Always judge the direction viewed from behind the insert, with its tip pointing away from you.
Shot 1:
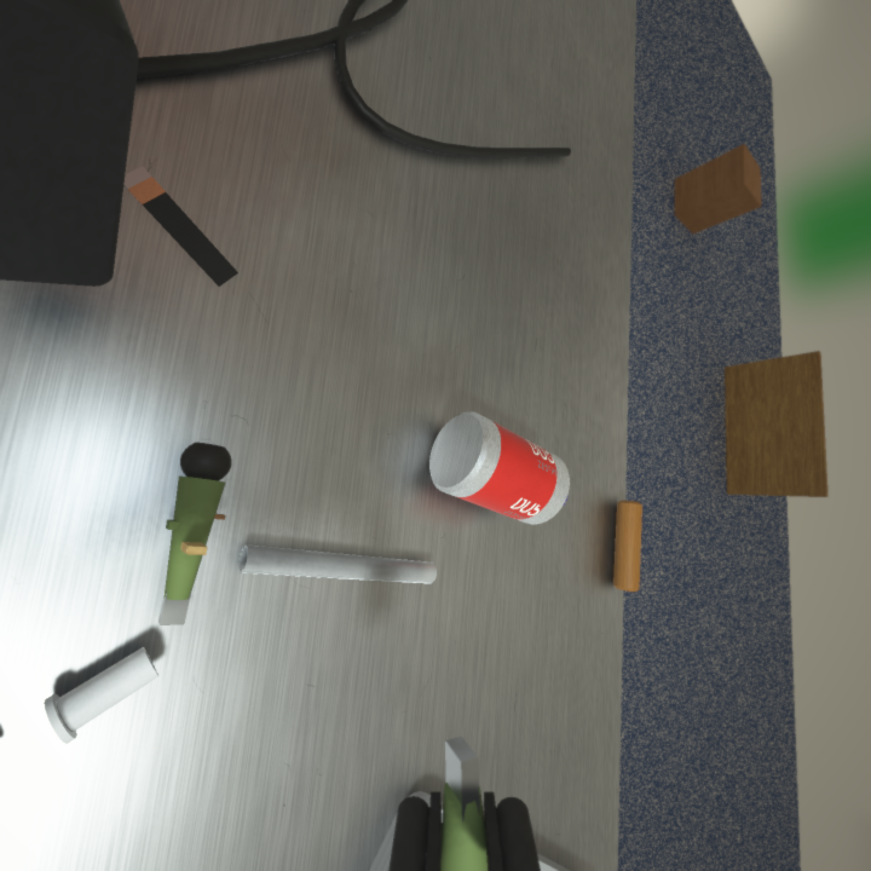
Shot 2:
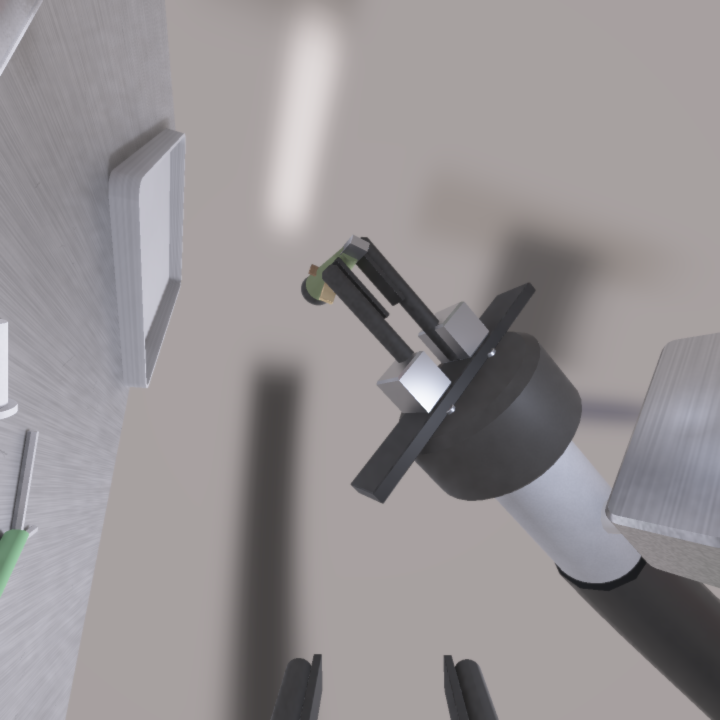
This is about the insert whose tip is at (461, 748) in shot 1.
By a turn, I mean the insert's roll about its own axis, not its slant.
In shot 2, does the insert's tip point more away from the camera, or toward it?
Toward

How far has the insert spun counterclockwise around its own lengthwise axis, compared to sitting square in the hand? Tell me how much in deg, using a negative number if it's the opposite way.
-26
